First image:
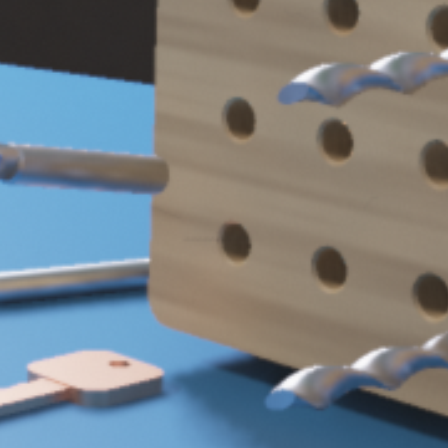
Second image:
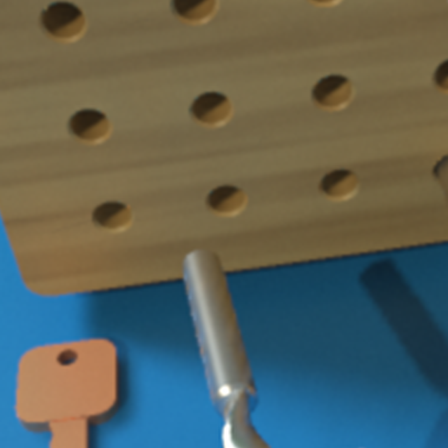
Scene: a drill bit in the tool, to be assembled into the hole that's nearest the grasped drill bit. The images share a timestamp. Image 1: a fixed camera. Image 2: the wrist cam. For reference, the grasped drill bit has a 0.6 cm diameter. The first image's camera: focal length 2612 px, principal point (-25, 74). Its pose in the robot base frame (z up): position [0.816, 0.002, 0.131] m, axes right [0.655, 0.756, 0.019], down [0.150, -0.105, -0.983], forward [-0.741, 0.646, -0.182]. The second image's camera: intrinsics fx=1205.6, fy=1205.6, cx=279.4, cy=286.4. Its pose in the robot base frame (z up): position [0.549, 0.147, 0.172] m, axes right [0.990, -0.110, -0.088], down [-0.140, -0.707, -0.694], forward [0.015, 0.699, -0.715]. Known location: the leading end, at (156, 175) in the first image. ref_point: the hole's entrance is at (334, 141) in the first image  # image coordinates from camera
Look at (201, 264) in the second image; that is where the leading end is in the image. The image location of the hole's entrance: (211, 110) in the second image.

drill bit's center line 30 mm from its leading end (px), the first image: (27, 165)
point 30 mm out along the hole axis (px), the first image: (203, 165)
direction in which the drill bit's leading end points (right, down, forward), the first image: [0.67, 0.08, 0.74]
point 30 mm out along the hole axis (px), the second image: (225, 227)
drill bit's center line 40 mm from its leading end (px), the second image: (243, 431)
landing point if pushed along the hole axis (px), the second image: (187, 120)
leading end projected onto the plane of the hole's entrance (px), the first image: (313, 146)
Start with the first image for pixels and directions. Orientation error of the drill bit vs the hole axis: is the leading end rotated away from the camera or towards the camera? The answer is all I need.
away
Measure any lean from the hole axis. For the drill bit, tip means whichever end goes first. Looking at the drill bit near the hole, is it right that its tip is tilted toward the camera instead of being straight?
No
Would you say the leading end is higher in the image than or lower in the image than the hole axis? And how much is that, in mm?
0 mm
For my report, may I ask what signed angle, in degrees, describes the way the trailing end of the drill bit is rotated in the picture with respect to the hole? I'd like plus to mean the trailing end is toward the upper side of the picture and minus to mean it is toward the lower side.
+9°
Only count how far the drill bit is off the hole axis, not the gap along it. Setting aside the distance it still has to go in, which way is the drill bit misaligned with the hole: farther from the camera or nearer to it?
Farther
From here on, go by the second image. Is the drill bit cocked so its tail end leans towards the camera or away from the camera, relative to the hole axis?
towards
